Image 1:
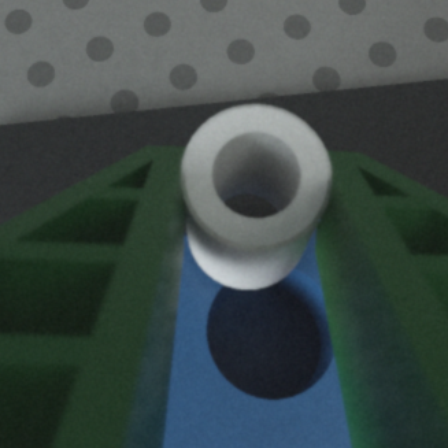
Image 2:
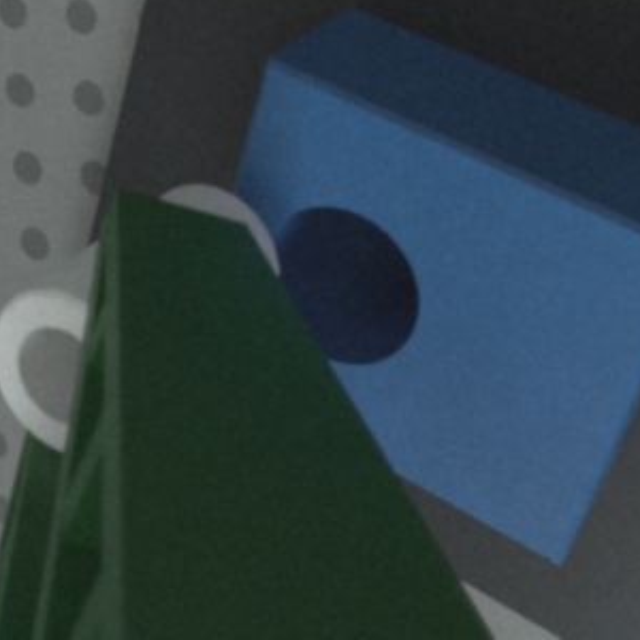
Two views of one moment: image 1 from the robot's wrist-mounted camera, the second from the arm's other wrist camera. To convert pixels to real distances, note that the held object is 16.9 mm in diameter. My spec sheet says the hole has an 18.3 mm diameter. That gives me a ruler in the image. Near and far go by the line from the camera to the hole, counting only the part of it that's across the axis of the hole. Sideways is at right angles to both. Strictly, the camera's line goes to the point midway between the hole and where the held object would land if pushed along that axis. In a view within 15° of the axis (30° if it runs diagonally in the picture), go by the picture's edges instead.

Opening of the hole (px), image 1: (271, 330)
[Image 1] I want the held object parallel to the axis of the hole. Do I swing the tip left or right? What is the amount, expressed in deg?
0°
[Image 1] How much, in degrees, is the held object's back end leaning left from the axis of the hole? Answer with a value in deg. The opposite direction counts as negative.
0
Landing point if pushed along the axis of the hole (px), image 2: (226, 244)
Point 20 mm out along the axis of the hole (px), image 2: (255, 368)
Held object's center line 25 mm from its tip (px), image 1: (254, 183)
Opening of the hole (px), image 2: (338, 286)
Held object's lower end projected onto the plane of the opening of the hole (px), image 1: (246, 233)
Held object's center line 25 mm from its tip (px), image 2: (85, 356)
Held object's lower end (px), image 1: (247, 228)
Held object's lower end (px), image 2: (209, 257)
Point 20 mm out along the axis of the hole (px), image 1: (281, 313)
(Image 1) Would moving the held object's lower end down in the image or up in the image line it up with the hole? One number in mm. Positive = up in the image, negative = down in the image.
-14
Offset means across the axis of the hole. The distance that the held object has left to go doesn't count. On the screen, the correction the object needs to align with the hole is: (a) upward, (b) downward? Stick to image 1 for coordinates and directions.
(b) downward
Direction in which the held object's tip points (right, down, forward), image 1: [0.01, 0.37, 0.93]
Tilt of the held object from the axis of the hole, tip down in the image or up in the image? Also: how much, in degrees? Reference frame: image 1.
0°
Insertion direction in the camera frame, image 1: [0.01, 0.37, 0.93]
